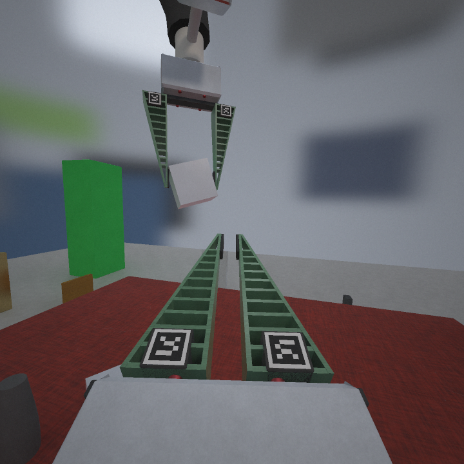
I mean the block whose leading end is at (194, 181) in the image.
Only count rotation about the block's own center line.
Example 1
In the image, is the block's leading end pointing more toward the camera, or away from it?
toward

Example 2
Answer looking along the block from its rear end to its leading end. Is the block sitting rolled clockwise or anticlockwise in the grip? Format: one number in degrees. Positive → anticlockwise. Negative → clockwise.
-16
